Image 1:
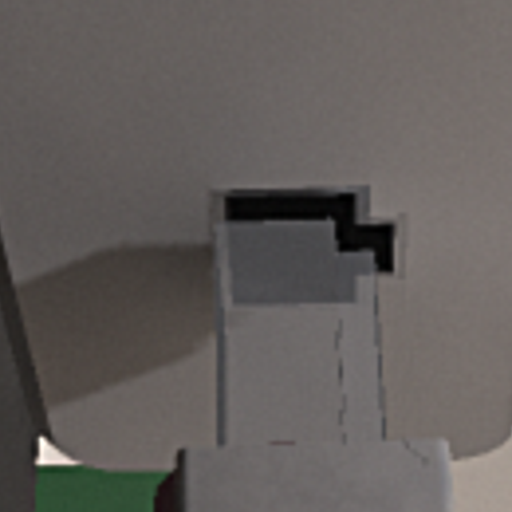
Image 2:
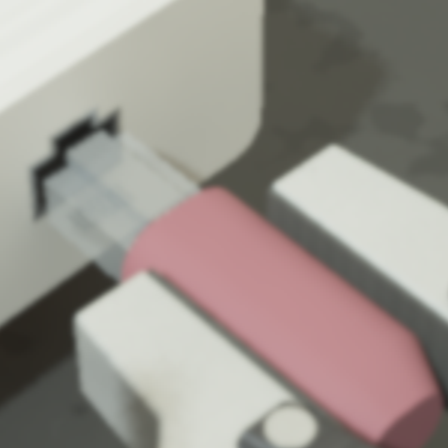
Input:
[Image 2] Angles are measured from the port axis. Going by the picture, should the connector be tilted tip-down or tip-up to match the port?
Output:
tip-down
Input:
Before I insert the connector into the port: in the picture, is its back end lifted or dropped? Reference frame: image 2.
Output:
Dropped
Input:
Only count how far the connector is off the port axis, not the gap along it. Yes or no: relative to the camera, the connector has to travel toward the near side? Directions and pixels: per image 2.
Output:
Yes
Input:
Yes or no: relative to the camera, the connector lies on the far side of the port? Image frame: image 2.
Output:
Yes
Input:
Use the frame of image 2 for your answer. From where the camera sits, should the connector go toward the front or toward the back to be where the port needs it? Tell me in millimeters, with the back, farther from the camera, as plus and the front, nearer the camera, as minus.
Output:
-0.7 mm
